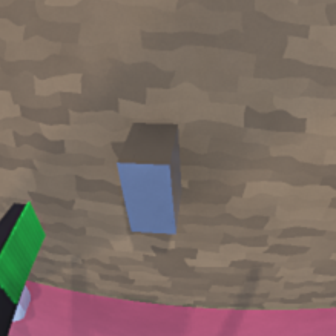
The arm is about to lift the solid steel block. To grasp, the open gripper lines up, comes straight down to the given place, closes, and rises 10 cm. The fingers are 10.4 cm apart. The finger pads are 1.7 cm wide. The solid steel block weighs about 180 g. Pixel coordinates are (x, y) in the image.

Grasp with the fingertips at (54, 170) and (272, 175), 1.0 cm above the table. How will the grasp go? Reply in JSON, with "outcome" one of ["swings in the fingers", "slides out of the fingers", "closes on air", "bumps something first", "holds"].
{"outcome": "holds"}
